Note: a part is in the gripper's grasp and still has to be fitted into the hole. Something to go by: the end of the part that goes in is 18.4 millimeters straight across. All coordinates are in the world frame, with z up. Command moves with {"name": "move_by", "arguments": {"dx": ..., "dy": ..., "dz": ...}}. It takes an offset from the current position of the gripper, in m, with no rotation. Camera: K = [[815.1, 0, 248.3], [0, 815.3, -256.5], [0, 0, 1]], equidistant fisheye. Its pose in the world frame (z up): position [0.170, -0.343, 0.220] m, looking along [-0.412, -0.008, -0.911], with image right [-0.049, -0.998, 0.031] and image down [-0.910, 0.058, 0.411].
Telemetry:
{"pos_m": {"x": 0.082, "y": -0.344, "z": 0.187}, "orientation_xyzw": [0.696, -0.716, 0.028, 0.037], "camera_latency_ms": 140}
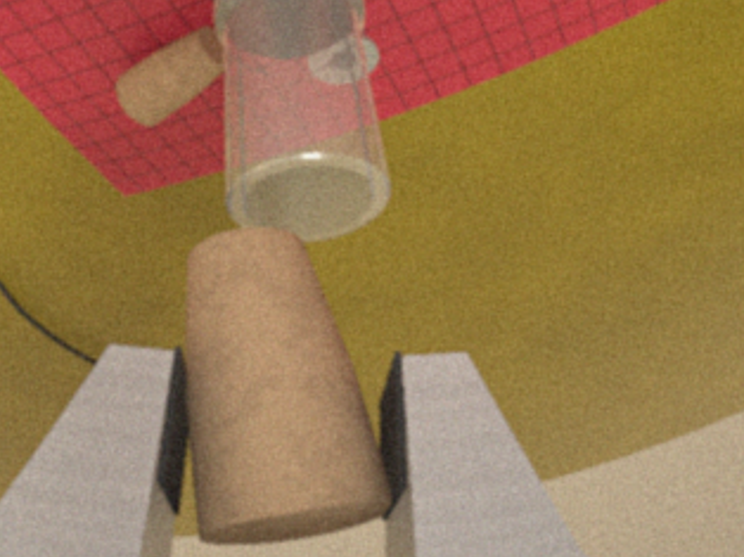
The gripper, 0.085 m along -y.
{"name": "move_by", "arguments": {"dx": 0.000, "dy": -0.085, "dz": 0.000}}
